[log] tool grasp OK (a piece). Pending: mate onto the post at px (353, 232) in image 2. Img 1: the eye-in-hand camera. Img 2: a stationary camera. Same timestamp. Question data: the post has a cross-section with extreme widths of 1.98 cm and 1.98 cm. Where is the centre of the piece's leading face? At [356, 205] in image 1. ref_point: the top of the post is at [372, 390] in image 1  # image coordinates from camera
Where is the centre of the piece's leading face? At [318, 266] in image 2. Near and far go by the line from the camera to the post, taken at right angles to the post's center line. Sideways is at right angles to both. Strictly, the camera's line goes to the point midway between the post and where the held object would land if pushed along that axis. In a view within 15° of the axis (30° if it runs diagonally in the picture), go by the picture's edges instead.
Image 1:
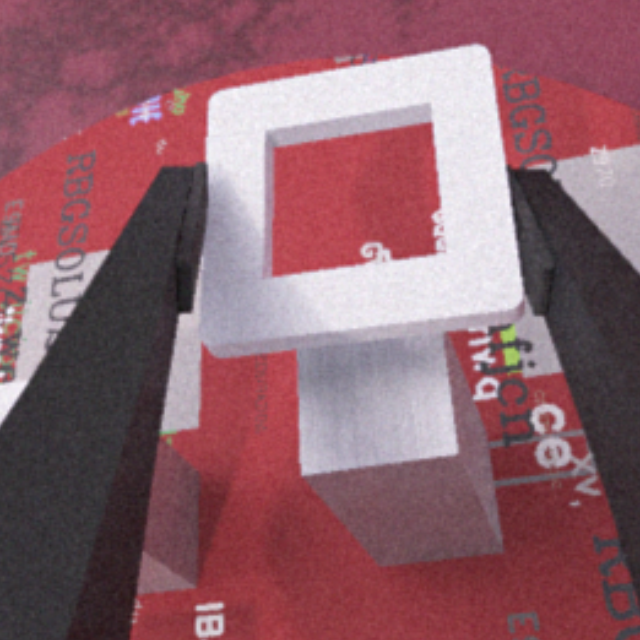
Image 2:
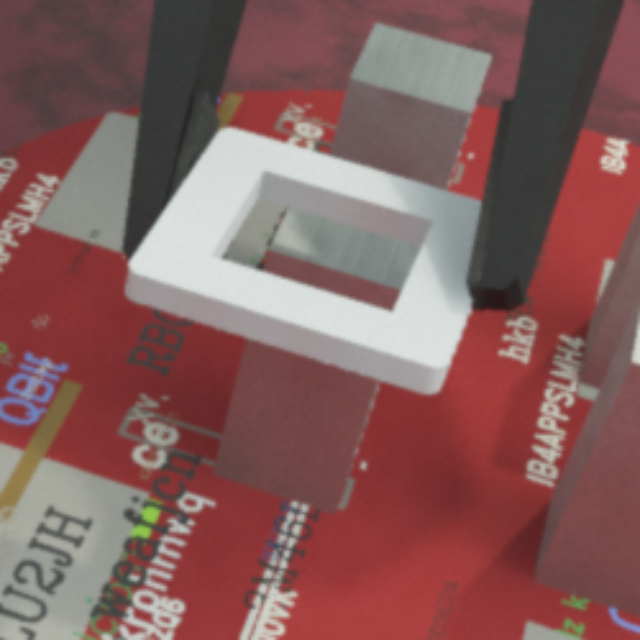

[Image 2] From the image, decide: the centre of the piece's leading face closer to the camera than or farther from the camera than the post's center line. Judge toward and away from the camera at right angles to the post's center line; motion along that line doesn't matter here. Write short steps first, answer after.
Image 2: bottom at [318, 266], post at [353, 232]
Image 1: bottom at [356, 205], post at [372, 390]
Let g be the gap along the axis, d the offset away from image 2's camera, and s the offset to the right in image 2
s ≈ -3.3 mm
In image 2 it looks -5.3 mm out along the axis: 0.83 g + 0.56 d = -5.3
In image 1 it looks 22.2 mm out along the axis: 0.45 g - 0.84 d + 0.29 s = 22.2
Solving: g = 9.0 mm, d = -22.8 mm
So: closer
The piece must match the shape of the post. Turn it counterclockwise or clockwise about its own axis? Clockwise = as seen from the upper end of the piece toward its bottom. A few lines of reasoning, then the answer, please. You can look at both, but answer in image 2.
Across its bottom, its midline runs from [172, 221] to [469, 312]
Matched to the post, that would run from [170, 223] to [470, 309]
So it's rolled about 2° clockwise
So: counterclockwise
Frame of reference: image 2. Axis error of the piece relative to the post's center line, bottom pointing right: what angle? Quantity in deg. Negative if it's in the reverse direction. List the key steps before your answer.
Bottom at [318, 266]
10 mm back along its center line: [334, 200]
If it were straight, that would be at [335, 202]
The difference has a component of 1.8 px left
At about 8.02 px/mm, that's 1.8 / 8.02 = 0.2 mm
Its upper end leans asin(0.2 / 10) = 1° that way, so its bottom points right
So: 1
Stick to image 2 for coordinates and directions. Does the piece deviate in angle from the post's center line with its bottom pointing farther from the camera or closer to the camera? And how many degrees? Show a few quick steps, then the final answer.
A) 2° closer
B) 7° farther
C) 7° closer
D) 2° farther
If it were straight, the piece would be seen about 55° from end-on
It's seen about 57° from end-on
Its upper end leans 57 - 55 = 2° farther from the camera, so its bottom points closer to the camera
So: A
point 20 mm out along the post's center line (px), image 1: [331, 320]
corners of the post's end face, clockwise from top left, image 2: [303, 176], [434, 216], [407, 291], [269, 249]
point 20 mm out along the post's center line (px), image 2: [388, 112]
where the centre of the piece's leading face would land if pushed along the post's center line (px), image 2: [303, 319]
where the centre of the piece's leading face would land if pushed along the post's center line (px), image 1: [371, 239]
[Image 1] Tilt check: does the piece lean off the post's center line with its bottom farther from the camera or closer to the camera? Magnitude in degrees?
farther, 3°
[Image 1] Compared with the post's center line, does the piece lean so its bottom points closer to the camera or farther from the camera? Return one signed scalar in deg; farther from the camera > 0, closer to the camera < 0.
3
